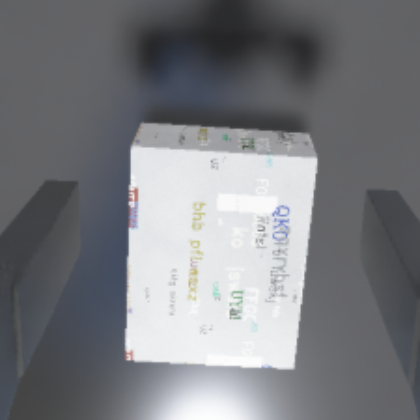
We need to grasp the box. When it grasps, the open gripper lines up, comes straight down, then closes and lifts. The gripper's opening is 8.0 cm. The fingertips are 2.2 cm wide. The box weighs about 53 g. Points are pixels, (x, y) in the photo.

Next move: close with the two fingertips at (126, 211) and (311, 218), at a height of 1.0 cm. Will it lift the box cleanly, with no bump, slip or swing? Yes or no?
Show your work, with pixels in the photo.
Way in: clear.
The fingers overlap it by 2.0 cm from their tips.
Width at the pads: 7.2 cm
Once gripped, the pads press on it head-on.
Weight: about 53 g
Center of mass: (217, 246), 1.3 cm horizontally from the middle of where it's gripped
The pads can hold that.
Answer: Yes
